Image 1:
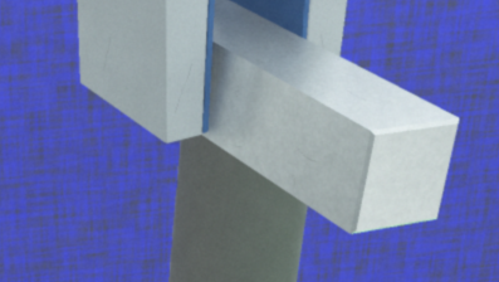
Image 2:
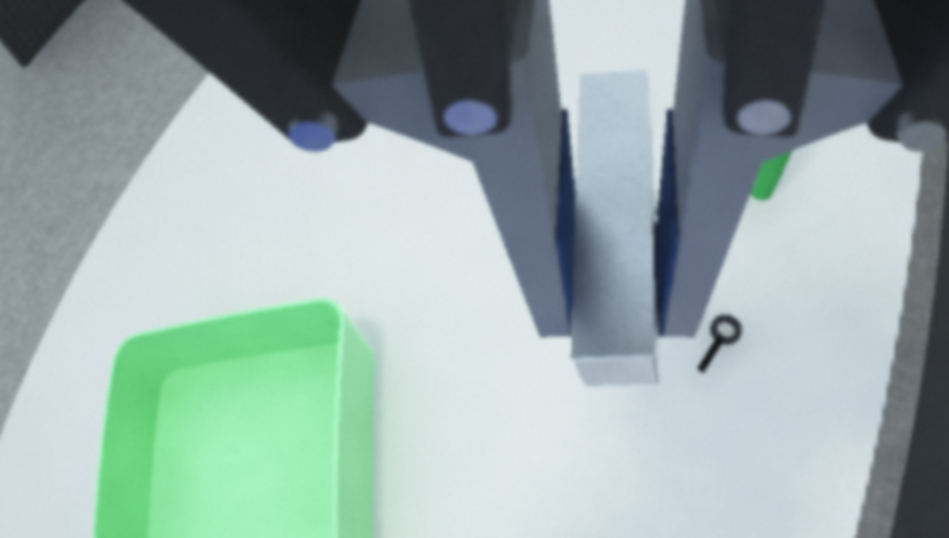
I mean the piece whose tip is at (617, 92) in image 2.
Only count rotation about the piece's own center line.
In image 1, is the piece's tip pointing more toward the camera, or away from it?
Toward
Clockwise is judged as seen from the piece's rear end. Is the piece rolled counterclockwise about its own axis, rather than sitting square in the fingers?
Yes
